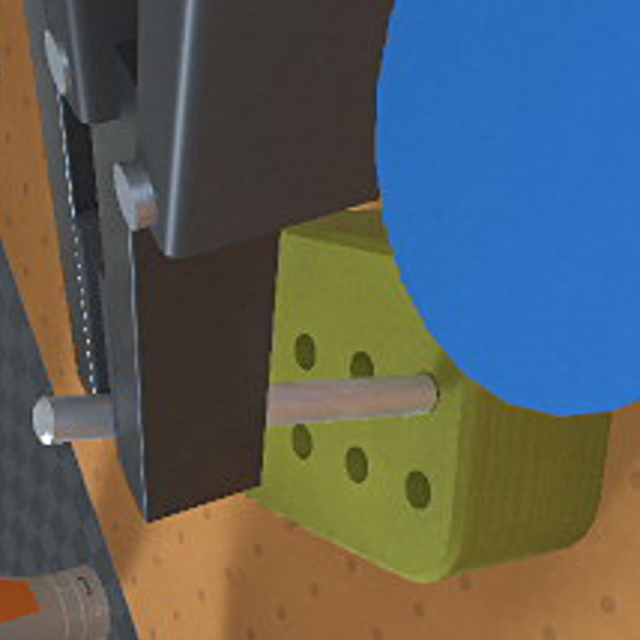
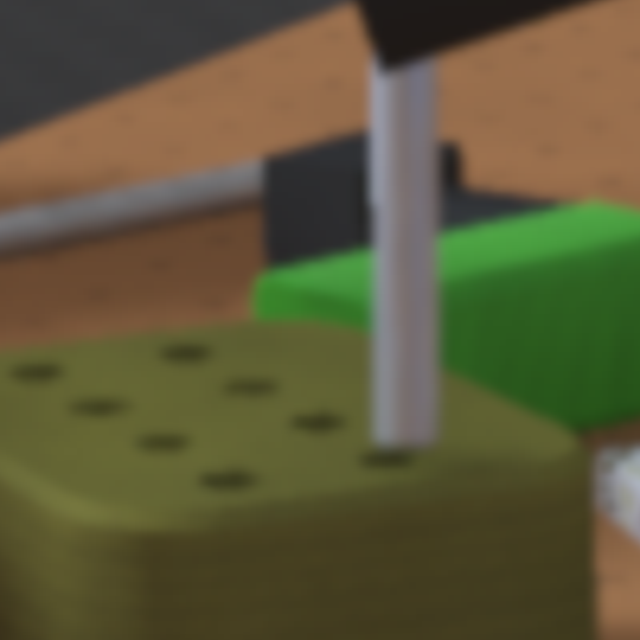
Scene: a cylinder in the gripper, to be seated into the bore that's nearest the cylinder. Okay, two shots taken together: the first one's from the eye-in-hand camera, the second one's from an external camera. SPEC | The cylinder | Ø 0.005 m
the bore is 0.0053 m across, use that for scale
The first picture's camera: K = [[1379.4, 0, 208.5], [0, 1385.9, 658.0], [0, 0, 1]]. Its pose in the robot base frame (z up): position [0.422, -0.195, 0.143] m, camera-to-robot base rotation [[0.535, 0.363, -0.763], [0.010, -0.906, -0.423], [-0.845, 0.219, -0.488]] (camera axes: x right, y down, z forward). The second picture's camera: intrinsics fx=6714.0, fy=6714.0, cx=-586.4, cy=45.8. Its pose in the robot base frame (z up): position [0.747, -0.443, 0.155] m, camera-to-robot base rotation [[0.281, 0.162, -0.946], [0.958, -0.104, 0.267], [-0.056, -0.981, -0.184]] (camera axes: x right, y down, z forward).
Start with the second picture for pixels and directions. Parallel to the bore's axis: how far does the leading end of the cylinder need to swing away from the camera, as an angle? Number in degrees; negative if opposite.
4
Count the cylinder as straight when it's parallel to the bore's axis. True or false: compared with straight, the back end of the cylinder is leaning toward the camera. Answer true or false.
false
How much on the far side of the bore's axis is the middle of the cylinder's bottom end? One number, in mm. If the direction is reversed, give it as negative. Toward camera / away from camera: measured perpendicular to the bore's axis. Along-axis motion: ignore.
-2
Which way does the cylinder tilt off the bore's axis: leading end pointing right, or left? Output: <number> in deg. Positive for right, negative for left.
-2
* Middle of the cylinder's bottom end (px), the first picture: [428, 393]
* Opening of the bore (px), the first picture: [425, 391]
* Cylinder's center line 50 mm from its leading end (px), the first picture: [63, 419]
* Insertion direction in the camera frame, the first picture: [0.85, -0.22, 0.49]
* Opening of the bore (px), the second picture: [391, 459]
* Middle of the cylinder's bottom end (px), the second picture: [406, 448]
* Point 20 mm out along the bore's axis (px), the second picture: [383, 202]
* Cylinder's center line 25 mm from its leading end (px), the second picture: [406, 120]
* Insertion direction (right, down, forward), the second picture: [0.06, 0.98, 0.18]
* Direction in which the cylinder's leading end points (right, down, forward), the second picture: [0.02, 0.99, 0.11]
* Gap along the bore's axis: 1 mm
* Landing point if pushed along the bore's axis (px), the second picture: [406, 464]
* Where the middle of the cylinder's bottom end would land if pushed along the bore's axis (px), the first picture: [435, 392]
